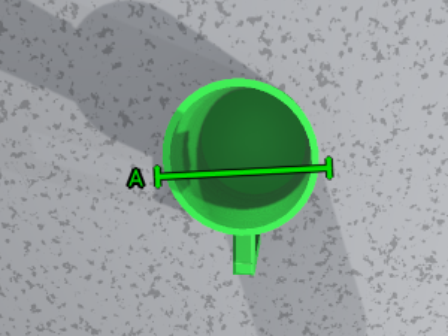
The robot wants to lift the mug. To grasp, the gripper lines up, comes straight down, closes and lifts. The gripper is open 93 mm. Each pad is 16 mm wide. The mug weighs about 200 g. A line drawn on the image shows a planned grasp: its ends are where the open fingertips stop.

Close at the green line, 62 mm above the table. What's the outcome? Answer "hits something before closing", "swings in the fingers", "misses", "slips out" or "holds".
holds
